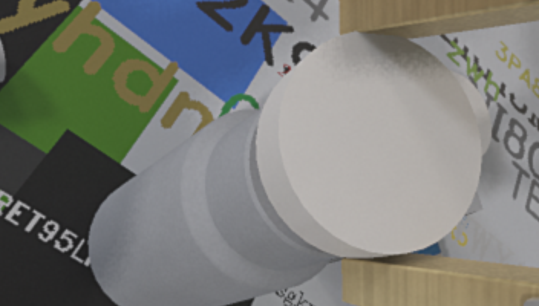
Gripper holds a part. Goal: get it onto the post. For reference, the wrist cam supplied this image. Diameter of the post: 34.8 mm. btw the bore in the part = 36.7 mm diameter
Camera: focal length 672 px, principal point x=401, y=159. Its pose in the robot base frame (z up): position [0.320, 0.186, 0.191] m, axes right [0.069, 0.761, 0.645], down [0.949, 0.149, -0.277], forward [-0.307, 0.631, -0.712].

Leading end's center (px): x=357, y=153
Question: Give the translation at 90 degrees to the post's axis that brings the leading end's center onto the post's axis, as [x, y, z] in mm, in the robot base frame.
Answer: [-0.2, 1.1, 0.0]
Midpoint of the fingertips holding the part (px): x=364, y=146
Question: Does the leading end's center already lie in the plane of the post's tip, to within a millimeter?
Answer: No
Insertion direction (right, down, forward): [-0.64, 0.28, 0.71]
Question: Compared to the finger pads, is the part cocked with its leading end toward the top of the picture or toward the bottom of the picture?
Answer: Down
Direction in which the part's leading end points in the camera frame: [-0.48, 0.19, 0.85]
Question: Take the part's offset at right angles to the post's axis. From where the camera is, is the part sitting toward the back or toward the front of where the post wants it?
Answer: front
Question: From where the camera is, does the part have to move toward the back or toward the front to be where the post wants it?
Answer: back
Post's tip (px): x=323, y=171
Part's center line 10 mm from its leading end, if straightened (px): x=391, y=137
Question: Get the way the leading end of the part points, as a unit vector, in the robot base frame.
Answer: [-0.11, 0.20, -0.97]
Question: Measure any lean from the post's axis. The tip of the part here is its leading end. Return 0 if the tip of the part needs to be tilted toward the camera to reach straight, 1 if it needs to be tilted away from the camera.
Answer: 0
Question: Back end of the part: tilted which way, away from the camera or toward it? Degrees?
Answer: Toward the camera, 13°
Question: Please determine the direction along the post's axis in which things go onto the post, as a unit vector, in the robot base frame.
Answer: [0.00, 0.00, -1.00]
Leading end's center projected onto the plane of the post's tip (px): x=318, y=172
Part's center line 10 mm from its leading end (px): x=382, y=142
